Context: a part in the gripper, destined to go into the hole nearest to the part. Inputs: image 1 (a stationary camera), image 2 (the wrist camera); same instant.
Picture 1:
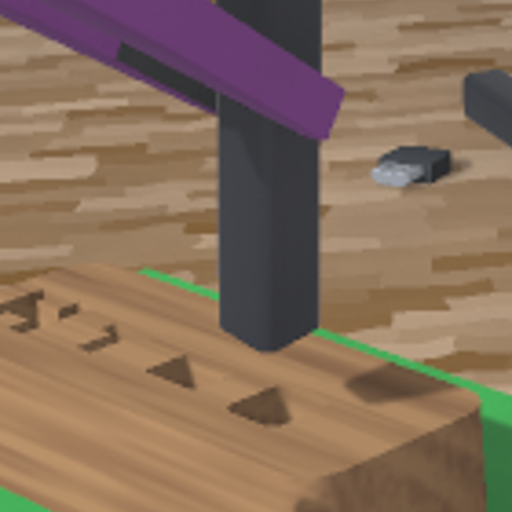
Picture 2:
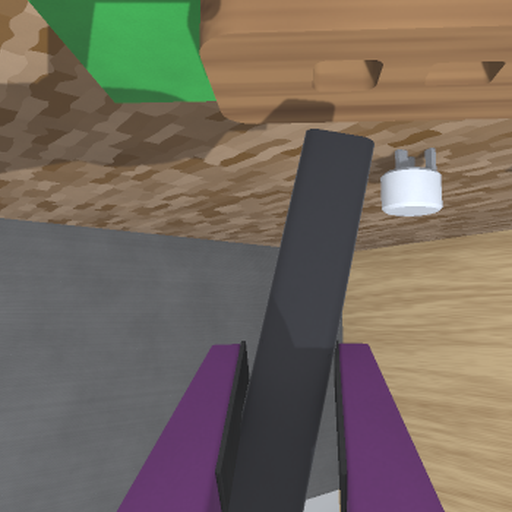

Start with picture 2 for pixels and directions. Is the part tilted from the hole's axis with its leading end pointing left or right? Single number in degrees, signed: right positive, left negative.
12
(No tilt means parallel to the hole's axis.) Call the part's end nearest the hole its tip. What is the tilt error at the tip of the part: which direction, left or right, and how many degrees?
Right, 12°
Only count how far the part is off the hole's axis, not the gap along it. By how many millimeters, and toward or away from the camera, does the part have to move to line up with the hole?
2.7 mm away from the camera.
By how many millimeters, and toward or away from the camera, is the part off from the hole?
2.7 mm toward the camera.
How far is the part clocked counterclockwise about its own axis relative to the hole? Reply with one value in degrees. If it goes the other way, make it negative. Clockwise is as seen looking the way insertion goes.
3
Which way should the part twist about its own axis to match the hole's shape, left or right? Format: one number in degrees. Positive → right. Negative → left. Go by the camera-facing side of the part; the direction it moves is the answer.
3
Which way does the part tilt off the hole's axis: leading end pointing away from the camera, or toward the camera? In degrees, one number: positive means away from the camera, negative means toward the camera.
7
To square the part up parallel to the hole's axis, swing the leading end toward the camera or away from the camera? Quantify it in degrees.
toward, 7 deg
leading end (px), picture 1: [269, 324]
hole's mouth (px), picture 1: [277, 405]
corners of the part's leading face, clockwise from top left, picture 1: [212, 324], [271, 292], [325, 324], [267, 357]
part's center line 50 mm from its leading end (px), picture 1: [269, 115]
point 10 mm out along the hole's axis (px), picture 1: [274, 361]
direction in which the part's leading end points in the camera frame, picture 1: [-0.04, 0.89, 0.45]
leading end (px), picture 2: [339, 147]
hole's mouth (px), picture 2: [346, 76]
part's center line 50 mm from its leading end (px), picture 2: [296, 350]
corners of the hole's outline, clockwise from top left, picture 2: [313, 61], [385, 59], [374, 90], [311, 91]
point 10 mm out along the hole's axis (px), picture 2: [347, 114]
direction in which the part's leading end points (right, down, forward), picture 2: [0.22, -0.95, 0.22]
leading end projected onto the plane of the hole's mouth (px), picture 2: [337, 72]
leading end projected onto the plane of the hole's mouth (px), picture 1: [276, 412]
